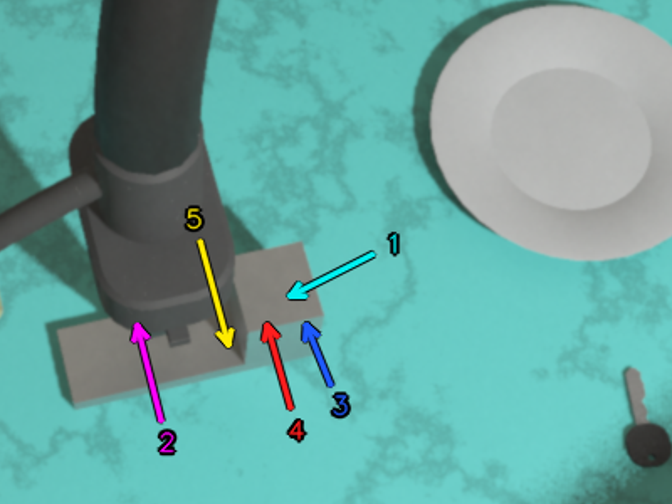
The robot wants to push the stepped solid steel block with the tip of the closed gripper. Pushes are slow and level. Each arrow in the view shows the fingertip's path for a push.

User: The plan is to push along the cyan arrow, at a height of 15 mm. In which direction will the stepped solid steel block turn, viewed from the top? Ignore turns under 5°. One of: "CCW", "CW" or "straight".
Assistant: straight
